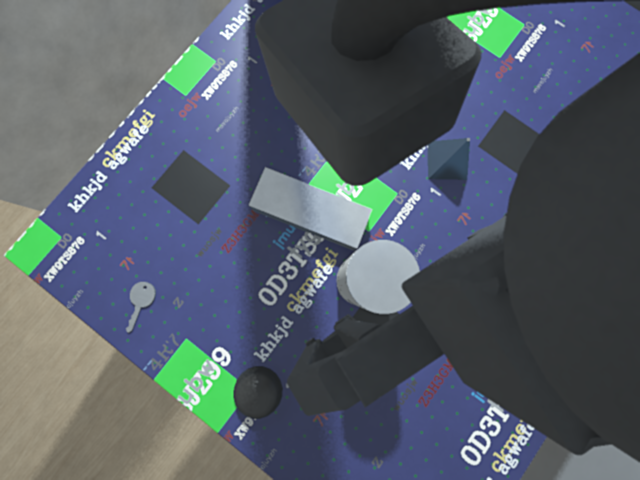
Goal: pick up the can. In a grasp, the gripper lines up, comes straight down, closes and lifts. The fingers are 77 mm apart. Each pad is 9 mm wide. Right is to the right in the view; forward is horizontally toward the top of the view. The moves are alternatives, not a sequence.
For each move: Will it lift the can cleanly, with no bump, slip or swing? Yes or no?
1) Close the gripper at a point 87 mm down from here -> Yes
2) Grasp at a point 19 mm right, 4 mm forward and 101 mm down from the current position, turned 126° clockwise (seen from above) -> No
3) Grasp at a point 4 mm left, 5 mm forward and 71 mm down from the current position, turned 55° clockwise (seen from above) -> Yes
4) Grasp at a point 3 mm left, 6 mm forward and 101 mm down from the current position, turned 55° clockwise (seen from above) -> Yes
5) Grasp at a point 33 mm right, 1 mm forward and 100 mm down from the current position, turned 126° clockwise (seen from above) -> No
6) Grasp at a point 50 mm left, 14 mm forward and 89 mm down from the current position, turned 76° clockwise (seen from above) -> No
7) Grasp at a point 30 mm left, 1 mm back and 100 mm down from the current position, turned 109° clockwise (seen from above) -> No
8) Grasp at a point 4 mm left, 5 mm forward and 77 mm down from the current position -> Yes
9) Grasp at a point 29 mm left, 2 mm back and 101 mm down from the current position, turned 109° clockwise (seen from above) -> No
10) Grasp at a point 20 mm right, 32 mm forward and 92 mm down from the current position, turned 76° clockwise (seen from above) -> No
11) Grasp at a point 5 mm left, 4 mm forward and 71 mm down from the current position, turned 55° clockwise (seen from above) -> Yes
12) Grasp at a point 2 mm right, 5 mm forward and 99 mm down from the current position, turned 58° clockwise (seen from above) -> Yes
